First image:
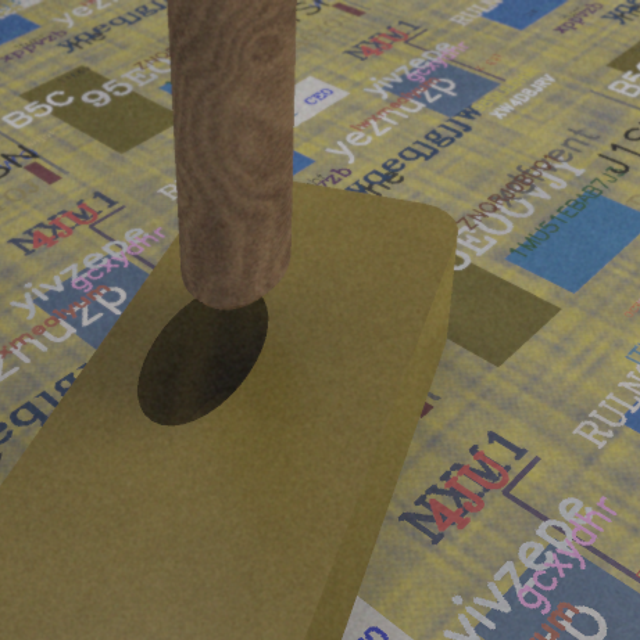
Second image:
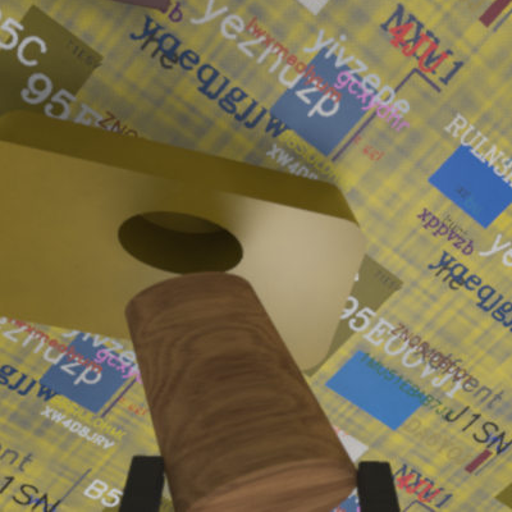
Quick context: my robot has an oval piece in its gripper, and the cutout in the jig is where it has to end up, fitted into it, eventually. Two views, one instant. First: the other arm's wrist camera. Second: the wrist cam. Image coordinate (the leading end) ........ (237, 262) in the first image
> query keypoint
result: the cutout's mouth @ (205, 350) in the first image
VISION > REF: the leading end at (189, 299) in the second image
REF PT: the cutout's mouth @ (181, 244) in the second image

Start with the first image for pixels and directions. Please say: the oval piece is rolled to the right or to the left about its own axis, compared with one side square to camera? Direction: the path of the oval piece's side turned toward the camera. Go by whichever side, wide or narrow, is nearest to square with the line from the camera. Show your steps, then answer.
Across its leading end, its midline runs from (191, 259) to (283, 265)
Square to the camera, that would run from (190, 262) to (283, 262)
So it's rolled about 8° to the left
Final answer: Left
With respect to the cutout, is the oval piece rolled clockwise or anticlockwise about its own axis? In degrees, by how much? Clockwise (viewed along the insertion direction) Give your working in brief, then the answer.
Across its leading end, its midline runs from (191, 259) to (283, 265)
Matched to the cutout, that would run from (194, 254) to (280, 270)
So it's rolled about 15° anticlockwise
Final answer: Anticlockwise, 15°
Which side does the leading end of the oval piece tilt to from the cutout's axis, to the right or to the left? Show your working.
Leading end at (237, 262)
30 mm back along its center line: (235, 107)
If it were straight, that would be at (221, 124)
The difference has a component of 17.4 px to the right
At about 5.77 px/mm, that's 17.4 / 5.77 = 3.0 mm
Its back end leans asin(3.0 / 30) = 6° that way, so its leading end points to the left
Final answer: Left
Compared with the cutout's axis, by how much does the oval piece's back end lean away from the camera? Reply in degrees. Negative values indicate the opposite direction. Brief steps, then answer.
If it were straight, the oval piece would be seen about 51° from end-on
It's seen about 64° from end-on
Its back end leans 64 - 51 = 13° further from the camera, so its leading end points nearer to the camera
Final answer: 13
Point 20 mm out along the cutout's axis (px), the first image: (193, 276)
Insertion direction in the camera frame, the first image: [0.04, 0.67, 0.74]
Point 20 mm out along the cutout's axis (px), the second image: (180, 274)
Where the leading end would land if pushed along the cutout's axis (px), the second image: (190, 265)
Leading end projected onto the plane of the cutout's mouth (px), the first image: (246, 341)
